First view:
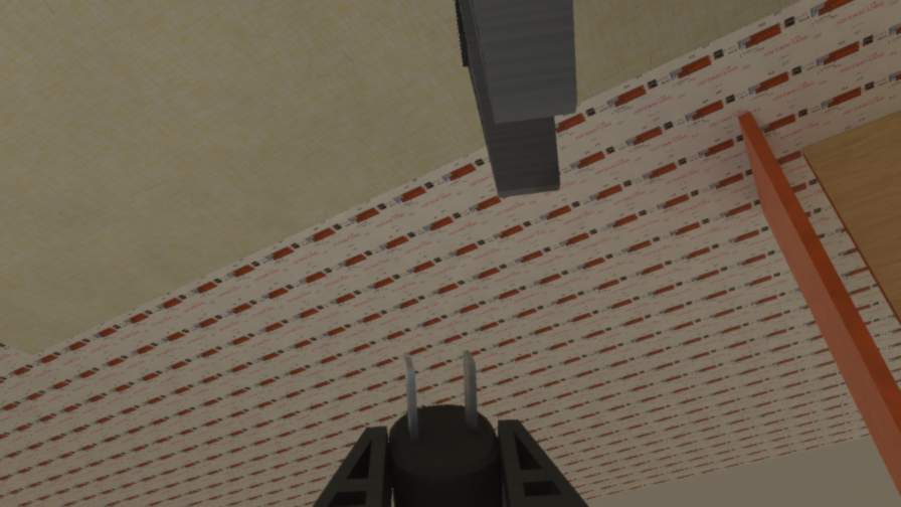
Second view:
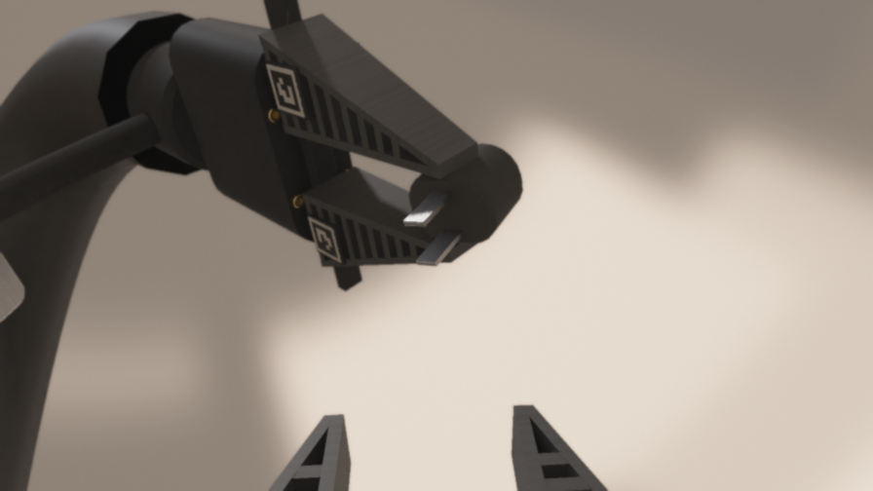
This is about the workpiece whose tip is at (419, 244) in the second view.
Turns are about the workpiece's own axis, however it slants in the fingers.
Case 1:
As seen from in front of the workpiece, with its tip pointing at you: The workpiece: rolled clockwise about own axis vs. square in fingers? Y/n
no
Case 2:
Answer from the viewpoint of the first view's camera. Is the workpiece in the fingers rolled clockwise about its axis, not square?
no
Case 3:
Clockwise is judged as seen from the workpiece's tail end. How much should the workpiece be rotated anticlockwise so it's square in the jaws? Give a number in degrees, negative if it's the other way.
8
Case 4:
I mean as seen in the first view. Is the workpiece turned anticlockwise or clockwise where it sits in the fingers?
anticlockwise
